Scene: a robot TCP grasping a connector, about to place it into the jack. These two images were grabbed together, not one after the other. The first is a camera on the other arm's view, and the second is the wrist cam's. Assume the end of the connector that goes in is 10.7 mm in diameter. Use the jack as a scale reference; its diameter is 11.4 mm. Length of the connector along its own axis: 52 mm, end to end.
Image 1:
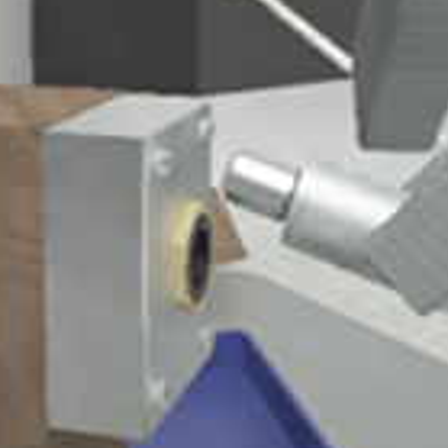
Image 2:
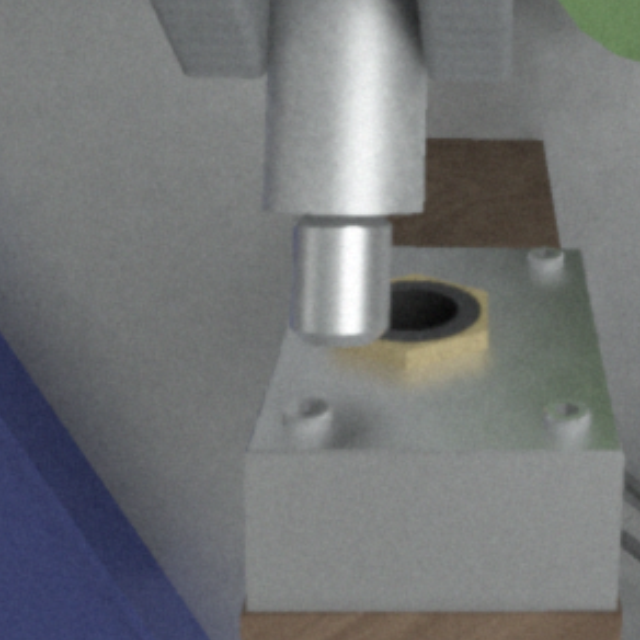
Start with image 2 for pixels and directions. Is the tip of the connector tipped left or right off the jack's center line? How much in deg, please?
1° left
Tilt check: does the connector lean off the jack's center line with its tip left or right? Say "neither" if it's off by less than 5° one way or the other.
neither
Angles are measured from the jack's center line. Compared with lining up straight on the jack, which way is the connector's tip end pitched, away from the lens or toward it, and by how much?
Toward the lens, 18°
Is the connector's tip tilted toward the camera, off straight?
Yes.
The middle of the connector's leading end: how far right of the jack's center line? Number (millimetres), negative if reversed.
-8.2
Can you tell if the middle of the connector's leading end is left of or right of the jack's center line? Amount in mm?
8.2 mm left
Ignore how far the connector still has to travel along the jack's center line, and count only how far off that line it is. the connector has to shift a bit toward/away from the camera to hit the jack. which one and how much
away, 14.2 mm
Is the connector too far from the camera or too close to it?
Too close to the camera, by 14.2 mm.
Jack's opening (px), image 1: (199, 258)
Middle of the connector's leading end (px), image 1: (228, 171)
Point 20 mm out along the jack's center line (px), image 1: (307, 268)
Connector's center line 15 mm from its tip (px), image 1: (303, 201)
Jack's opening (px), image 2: (411, 309)
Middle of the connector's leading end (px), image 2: (339, 341)
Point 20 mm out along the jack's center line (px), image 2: (413, 151)
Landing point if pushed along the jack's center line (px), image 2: (339, 370)
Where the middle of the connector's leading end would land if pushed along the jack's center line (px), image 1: (211, 170)
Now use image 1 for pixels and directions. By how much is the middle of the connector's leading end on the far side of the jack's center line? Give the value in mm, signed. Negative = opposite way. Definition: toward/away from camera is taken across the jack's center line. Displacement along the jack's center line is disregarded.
2.6
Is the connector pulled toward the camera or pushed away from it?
pushed
